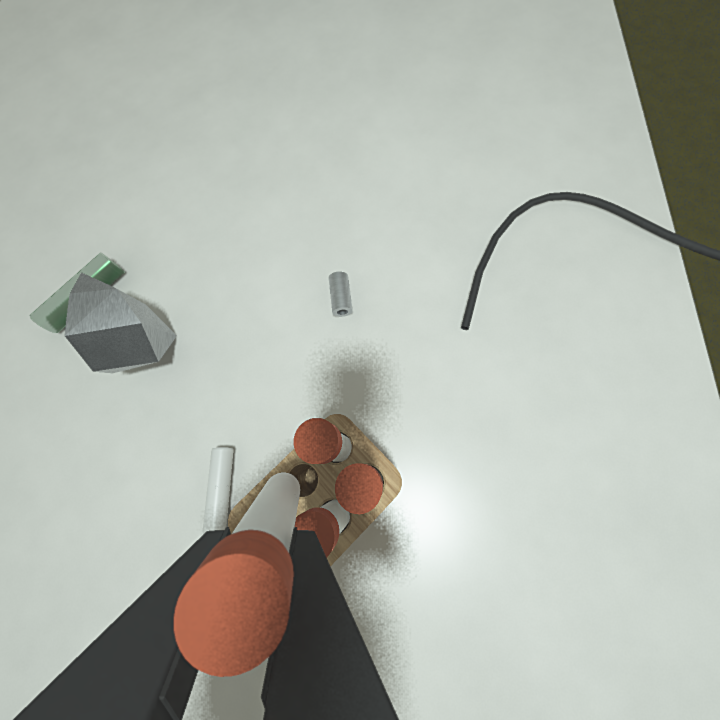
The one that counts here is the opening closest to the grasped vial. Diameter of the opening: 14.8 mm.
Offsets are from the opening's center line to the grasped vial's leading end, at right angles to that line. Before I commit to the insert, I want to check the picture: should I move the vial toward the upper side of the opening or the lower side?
Move it toward the upper side in the picture.
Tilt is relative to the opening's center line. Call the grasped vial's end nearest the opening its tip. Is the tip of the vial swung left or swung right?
It's swung left.
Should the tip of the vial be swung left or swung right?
It should be swung right.
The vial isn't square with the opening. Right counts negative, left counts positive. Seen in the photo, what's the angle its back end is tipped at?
-13°
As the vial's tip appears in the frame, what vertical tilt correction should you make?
Tip tilted down
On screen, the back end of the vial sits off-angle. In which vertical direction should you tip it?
Up
